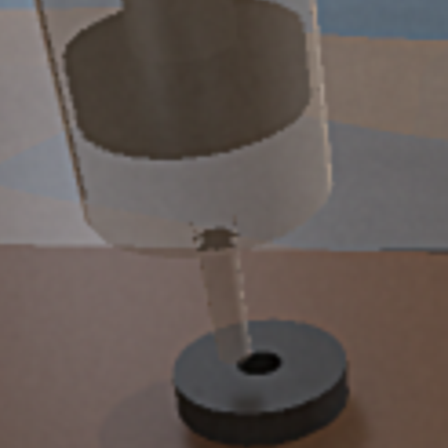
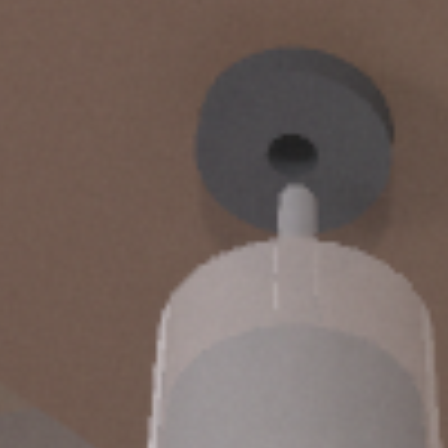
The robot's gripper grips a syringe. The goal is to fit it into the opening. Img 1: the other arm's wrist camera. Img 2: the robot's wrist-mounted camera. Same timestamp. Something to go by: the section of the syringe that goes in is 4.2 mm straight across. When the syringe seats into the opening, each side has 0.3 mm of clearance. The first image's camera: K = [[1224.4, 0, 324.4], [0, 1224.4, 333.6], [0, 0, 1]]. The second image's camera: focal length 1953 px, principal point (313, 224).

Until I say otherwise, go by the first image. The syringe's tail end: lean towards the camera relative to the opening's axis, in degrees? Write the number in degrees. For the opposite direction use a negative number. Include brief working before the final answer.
If it were straight, the syringe would be seen about 59° from end-on
It's seen about 53° from end-on
Its tail end leans 59 - 53 = 6° nearer to the camera, so its tip points further from the camera
Answer: 6
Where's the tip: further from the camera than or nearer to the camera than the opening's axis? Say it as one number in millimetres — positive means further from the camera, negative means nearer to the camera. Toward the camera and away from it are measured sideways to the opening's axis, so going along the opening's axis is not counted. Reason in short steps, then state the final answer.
The first image: tip at (234, 354), opening at (259, 363)
The second image: tip at (297, 198), opening at (292, 155)
Let g be the gap along the axis, d the offset away from the first image's camera, and s the offset to the right in the first image
s ≈ -2.5 mm
In the first image it looks 1.2 mm out along the axis: 0.85 g + 0.53 d + 0.01 s = 1.2
In the second image it looks 1.0 mm across the axis (right is positive): -0.95 d + 0.32 s = 1.0
Solving: g = 2.6 mm, d = -1.9 mm
Answer: -1.9
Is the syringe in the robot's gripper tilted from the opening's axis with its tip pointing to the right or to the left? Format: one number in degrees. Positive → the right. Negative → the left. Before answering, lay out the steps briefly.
Tip at (234, 354)
30 mm back along its center line: (191, 89)
If it were straight, that would be at (201, 76)
The difference has a component of 10.7 px to the left
At about 11.06 px/mm, that's 10.7 / 11.06 = 1.0 mm
Its tail end leans asin(1.0 / 30) = 2° that way, so its tip points to the right
Answer: 2
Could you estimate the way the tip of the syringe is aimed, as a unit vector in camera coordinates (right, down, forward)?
[0.08, 0.80, 0.59]
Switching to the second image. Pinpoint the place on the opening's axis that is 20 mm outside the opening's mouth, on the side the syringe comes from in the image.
(274, 286)
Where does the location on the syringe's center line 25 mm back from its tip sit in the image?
(295, 387)
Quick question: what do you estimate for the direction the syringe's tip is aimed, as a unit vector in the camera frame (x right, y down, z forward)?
[0.00, -0.64, 0.76]
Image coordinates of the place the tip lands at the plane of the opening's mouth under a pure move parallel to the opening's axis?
(299, 182)
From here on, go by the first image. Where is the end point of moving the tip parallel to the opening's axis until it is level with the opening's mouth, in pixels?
(237, 375)
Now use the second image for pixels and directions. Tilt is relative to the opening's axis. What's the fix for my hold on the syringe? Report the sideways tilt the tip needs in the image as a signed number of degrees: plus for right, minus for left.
4°
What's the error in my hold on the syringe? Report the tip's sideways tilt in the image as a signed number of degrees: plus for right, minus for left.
-4°
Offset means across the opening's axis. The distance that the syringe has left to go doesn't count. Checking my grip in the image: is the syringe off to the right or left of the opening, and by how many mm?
Right, 1.0 mm
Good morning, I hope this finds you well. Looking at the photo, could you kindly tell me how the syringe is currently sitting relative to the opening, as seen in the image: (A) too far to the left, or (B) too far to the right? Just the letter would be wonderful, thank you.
B
